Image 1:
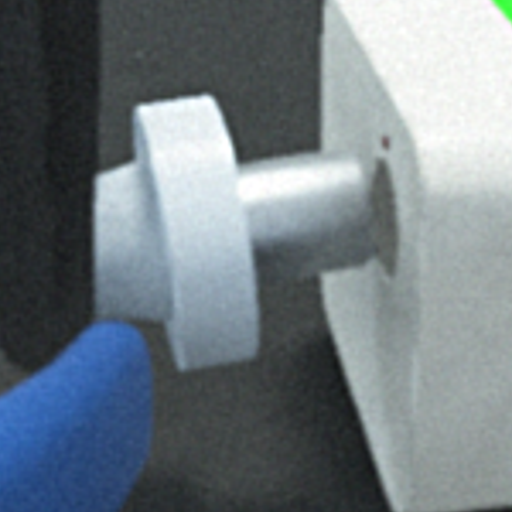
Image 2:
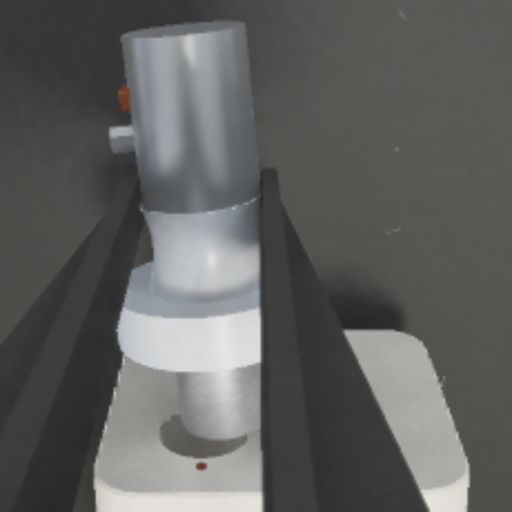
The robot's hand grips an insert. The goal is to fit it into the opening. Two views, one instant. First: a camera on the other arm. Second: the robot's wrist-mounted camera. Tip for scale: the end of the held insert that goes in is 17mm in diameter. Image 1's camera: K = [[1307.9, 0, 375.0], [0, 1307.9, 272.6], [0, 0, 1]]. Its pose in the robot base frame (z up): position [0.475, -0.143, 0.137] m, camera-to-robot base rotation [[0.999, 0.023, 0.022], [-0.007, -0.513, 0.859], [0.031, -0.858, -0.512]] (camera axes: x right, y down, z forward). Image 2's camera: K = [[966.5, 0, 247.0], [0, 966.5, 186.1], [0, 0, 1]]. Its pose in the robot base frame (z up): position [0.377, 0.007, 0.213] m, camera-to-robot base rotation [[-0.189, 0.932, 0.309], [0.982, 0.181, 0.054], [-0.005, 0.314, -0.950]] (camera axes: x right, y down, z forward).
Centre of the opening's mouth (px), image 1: (384, 218)
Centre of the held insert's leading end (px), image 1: (358, 206)
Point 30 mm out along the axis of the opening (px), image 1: (168, 234)
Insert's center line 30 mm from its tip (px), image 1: (147, 241)
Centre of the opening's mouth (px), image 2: (204, 431)
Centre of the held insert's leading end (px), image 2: (226, 418)
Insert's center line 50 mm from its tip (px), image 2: (198, 167)
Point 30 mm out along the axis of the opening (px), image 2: (199, 290)
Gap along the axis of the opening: 3 mm
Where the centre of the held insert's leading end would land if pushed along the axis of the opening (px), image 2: (226, 431)
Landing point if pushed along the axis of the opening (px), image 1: (377, 205)

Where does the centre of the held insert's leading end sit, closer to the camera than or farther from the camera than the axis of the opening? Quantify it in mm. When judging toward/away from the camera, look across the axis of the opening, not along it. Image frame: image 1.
Farther, 4 mm

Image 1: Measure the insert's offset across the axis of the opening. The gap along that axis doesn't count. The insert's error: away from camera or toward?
Away from the camera.

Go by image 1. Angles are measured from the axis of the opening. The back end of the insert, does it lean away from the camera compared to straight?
No

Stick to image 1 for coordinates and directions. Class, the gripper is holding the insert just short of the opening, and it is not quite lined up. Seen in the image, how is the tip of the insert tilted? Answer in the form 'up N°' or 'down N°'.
up 5°

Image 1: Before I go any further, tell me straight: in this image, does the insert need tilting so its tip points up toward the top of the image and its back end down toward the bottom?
No
